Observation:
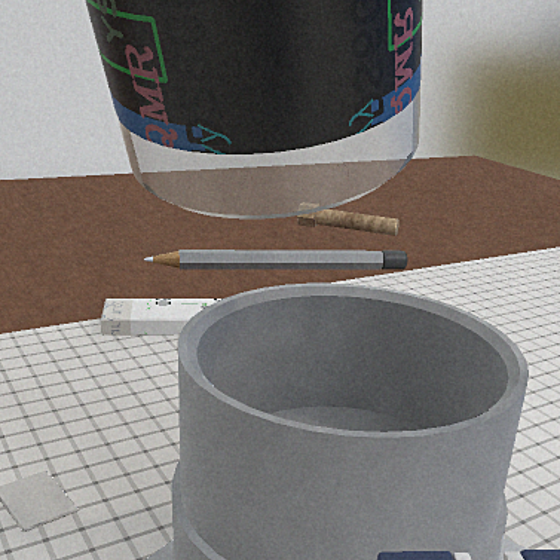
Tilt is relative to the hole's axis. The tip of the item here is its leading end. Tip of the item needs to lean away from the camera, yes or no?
No
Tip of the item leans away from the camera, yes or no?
Yes
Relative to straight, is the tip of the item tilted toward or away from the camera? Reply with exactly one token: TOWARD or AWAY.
AWAY
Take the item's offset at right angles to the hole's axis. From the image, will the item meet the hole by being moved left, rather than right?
No
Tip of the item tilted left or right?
Right
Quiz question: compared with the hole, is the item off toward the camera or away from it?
Away from it
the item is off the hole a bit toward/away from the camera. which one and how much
away, 13 mm
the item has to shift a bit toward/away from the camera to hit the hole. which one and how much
toward, 13 mm
